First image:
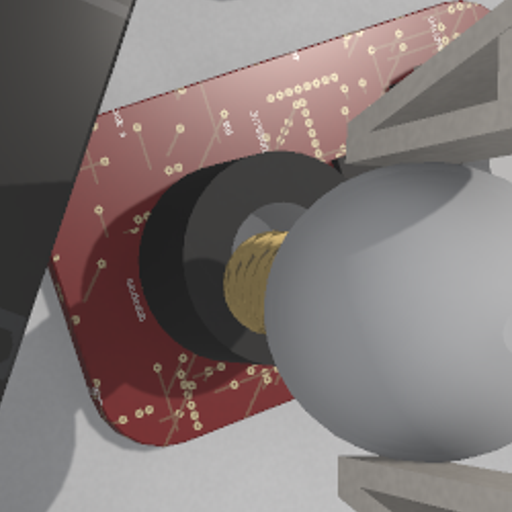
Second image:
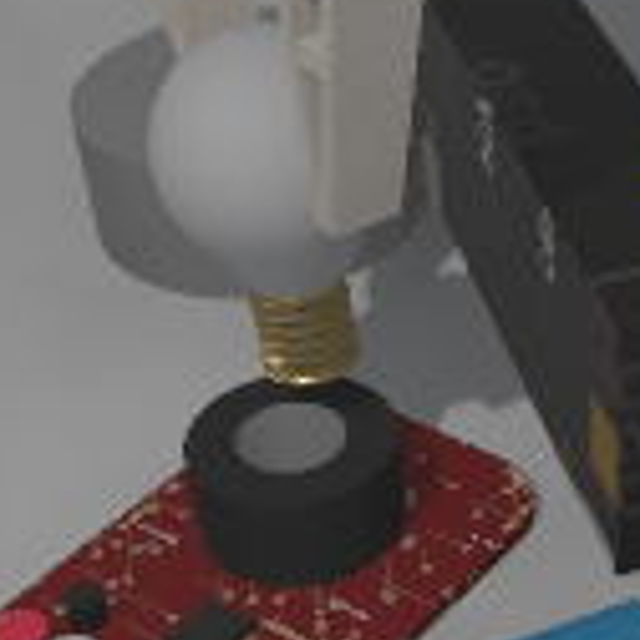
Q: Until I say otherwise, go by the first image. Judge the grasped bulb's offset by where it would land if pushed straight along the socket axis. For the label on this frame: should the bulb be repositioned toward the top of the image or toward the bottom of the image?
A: Top

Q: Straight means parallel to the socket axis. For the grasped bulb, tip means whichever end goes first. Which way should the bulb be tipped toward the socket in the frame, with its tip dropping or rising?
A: dropping

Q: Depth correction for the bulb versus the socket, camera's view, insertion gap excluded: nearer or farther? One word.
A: farther
